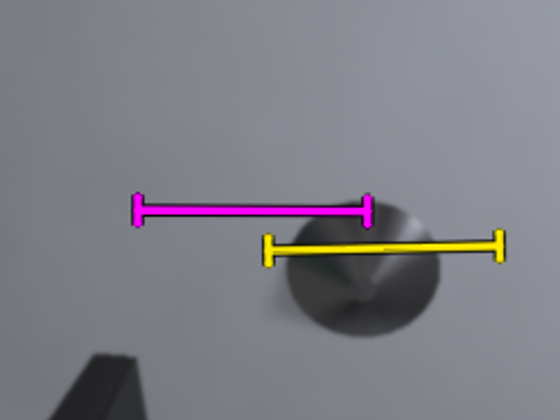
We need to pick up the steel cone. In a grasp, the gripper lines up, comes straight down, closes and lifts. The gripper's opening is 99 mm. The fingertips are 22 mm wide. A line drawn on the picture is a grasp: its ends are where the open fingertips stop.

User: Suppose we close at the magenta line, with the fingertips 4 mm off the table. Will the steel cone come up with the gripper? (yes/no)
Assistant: no
